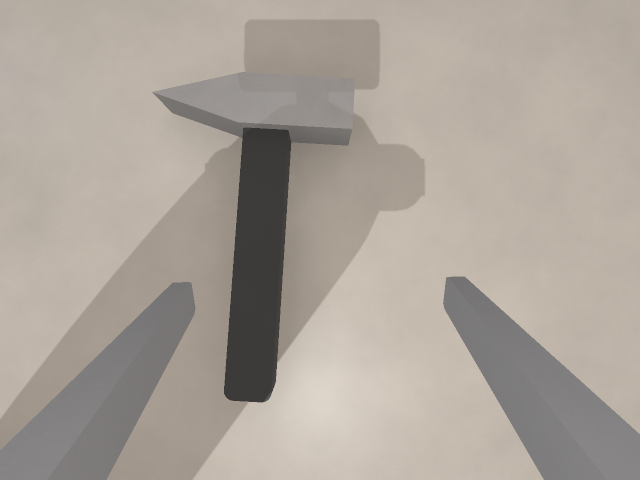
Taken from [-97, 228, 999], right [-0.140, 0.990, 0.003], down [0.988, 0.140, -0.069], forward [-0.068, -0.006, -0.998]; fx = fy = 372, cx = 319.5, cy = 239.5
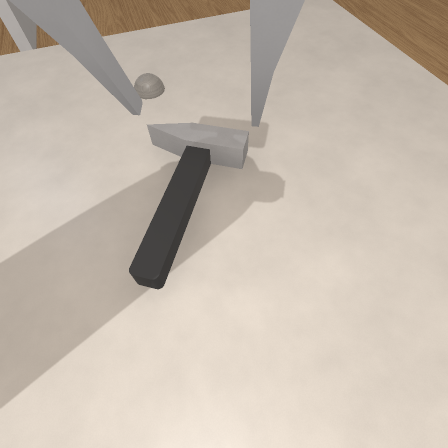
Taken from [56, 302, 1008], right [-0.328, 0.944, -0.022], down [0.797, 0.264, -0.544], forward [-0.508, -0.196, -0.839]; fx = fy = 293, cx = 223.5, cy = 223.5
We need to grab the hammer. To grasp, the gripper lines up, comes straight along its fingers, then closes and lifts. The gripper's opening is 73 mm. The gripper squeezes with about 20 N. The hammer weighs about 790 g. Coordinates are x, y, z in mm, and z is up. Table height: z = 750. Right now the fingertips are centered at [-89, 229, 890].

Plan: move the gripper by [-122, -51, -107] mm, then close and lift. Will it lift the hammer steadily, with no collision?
No.

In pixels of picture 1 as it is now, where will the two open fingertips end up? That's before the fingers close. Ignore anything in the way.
[202, 66] and [324, 64]

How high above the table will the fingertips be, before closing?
33 mm

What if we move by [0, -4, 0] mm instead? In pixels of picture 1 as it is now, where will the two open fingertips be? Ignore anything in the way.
[180, 293] and [431, 288]

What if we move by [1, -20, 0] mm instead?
[125, 288] and [376, 283]
